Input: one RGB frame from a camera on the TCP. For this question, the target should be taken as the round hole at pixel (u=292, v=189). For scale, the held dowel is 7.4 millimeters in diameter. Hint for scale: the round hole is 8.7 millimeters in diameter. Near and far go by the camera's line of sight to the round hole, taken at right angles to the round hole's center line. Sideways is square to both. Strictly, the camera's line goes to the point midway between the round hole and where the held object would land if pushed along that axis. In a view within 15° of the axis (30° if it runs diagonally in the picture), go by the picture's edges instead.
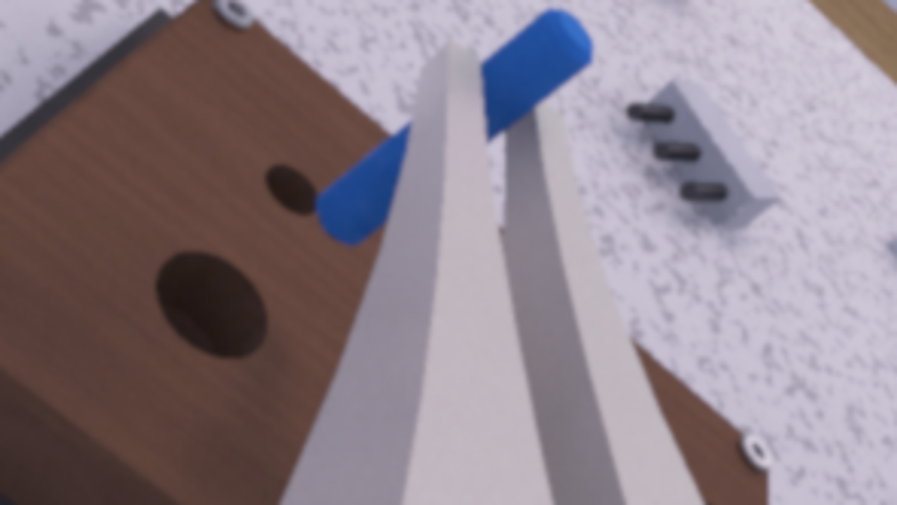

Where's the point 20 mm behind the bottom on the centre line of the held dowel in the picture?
[455, 127]

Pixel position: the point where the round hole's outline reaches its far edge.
[306, 176]

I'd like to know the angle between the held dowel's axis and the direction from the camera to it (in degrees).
56

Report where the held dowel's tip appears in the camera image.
[335, 222]

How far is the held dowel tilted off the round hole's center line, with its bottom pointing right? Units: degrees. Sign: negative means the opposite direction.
-6

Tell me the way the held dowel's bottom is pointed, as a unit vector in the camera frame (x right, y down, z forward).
[-0.71, 0.56, 0.42]

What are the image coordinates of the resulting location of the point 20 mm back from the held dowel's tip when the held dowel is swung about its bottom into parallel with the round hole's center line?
[440, 116]

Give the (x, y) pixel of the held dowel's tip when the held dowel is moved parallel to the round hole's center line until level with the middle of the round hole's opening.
[274, 284]

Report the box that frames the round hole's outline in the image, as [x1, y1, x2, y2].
[265, 164, 319, 215]

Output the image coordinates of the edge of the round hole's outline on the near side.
[278, 203]

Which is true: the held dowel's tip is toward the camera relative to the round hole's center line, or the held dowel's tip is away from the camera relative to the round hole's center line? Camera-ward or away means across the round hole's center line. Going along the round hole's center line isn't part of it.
Toward
